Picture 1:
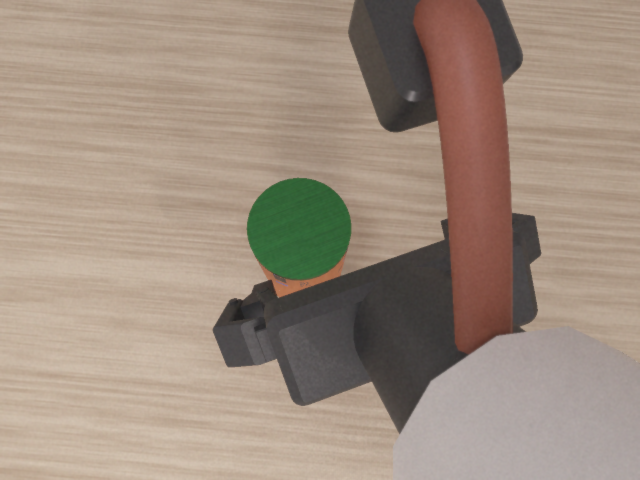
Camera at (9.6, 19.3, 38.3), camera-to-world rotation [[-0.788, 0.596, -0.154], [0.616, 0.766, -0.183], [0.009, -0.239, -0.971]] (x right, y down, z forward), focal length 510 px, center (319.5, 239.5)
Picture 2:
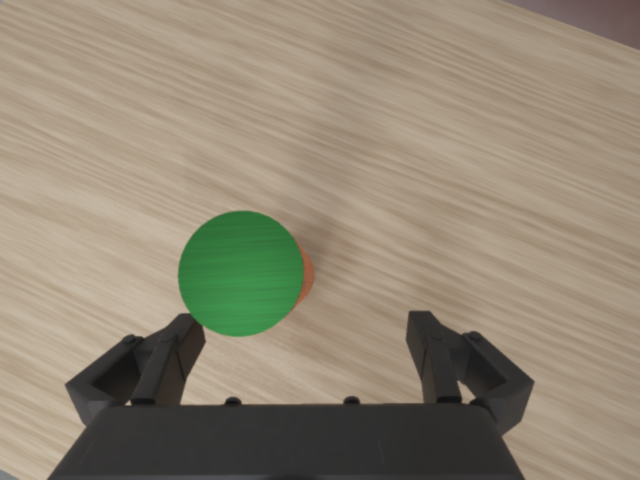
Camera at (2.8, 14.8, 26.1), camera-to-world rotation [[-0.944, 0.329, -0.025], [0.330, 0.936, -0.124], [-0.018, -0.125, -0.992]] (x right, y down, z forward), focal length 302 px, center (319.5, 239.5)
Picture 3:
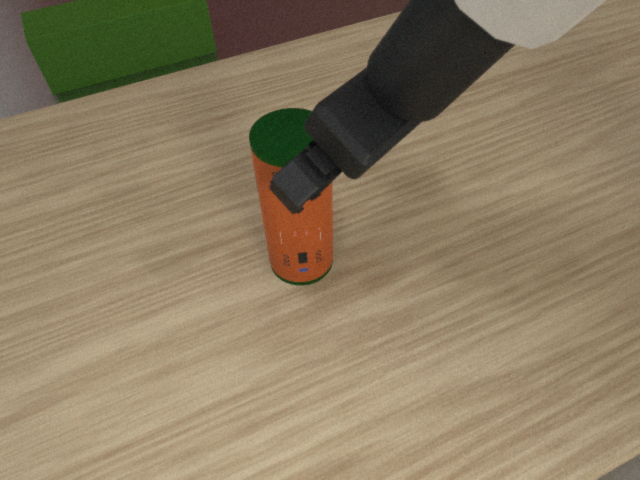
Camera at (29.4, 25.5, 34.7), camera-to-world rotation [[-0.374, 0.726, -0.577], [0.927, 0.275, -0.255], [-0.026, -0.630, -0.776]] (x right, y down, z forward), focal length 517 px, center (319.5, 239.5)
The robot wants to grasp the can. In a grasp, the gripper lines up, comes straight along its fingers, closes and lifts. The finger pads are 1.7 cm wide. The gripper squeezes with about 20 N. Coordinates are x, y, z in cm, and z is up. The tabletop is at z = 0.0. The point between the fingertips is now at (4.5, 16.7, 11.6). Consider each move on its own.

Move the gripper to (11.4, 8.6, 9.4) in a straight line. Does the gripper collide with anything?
Yes.

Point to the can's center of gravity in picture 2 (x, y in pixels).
(269, 274)

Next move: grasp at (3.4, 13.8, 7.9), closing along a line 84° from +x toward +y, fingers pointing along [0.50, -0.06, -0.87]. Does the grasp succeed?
No
